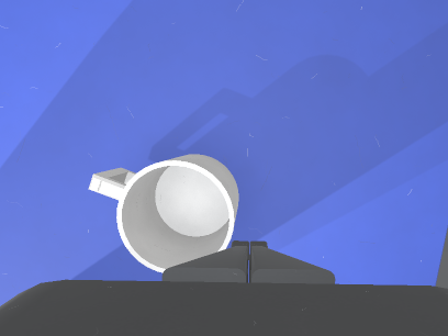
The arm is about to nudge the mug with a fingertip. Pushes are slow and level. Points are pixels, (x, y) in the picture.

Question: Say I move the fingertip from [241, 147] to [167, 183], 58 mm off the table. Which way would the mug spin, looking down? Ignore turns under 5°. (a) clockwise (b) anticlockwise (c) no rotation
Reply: b
